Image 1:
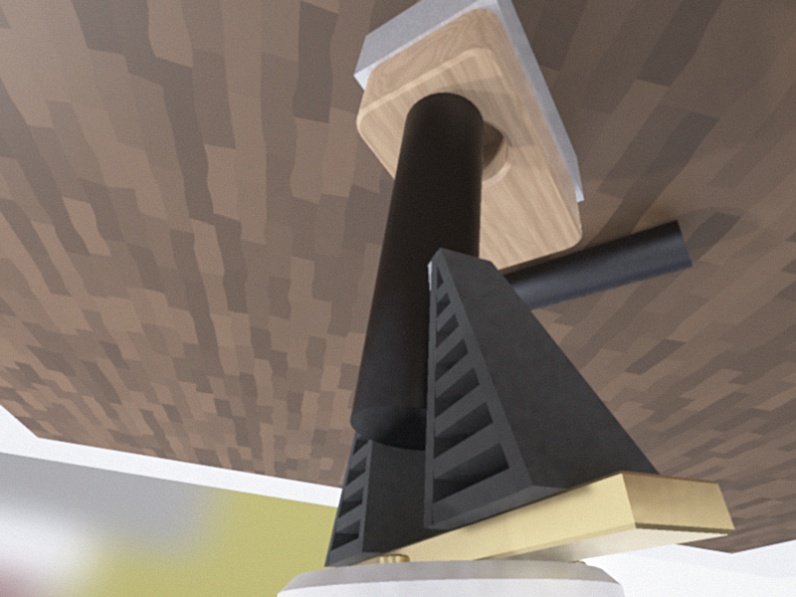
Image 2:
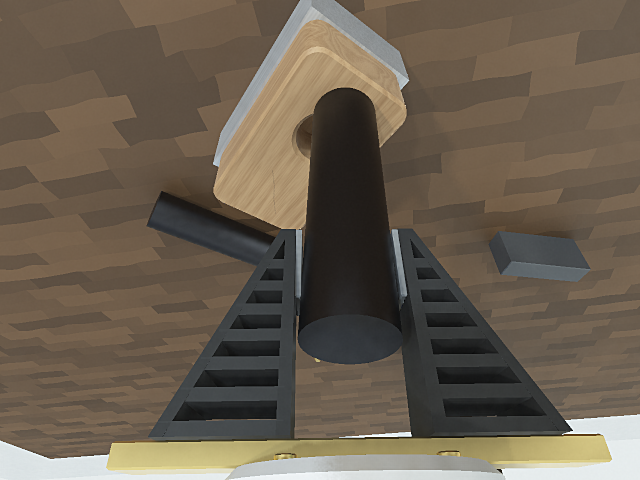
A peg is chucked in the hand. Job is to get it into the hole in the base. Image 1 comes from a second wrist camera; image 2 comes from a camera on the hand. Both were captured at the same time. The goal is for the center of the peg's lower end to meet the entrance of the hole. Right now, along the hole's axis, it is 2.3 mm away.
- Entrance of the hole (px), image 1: [469, 157]
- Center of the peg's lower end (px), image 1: [444, 128]
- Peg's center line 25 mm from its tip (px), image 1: [438, 175]
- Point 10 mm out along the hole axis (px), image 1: [469, 174]
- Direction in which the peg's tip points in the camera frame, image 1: [0.12, -0.82, 0.56]
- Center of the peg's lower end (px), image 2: [344, 116]
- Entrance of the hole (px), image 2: [325, 141]
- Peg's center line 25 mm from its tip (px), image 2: [345, 149]
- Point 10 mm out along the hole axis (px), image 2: [326, 154]
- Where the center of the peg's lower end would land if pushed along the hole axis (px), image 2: [343, 114]
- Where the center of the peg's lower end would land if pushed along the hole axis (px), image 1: [444, 124]

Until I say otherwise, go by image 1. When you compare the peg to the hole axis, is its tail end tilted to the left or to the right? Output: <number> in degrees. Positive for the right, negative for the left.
-1

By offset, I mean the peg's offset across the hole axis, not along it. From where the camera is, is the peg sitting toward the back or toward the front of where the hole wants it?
front

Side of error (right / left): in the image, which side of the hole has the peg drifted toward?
Left

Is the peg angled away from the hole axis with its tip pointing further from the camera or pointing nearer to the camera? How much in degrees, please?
2° nearer

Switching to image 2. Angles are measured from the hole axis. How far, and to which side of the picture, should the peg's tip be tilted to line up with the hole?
3° to the left

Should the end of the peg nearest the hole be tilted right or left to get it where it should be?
left
